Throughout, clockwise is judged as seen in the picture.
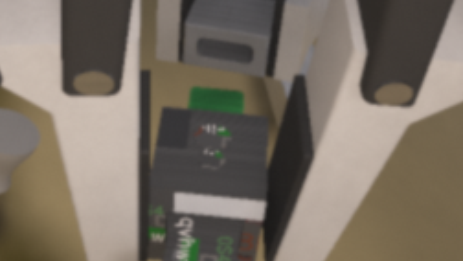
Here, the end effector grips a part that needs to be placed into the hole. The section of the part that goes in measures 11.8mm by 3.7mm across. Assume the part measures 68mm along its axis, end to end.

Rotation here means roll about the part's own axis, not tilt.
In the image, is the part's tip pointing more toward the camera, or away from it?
Away
